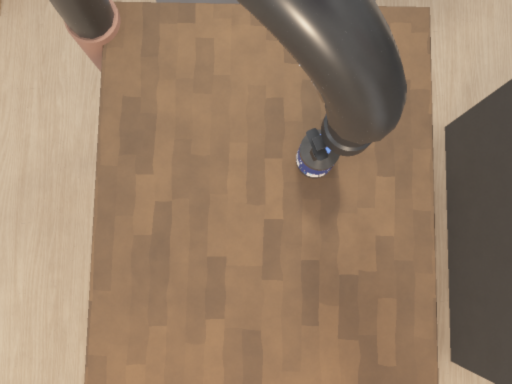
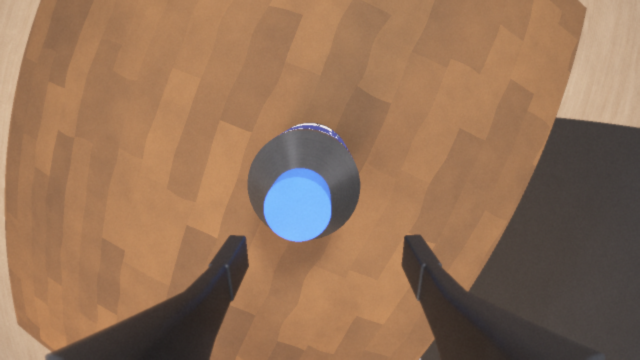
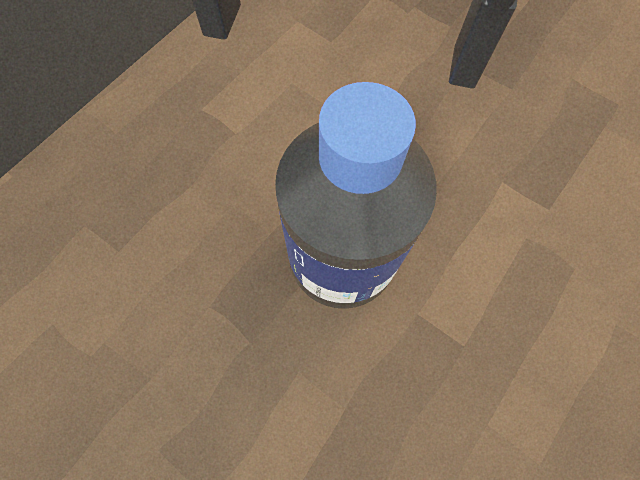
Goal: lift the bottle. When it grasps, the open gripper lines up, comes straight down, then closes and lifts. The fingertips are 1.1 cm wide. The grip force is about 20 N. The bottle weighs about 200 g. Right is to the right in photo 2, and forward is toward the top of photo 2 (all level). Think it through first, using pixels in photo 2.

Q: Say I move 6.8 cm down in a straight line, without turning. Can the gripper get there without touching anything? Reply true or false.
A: Path of the gripper's tip: (325, 252) to (325, 201)
Height above the table: 14.0 cm to 7.3 cm
After 4.1 cm, a finger hits the bottle at (265, 205).
Answer: false
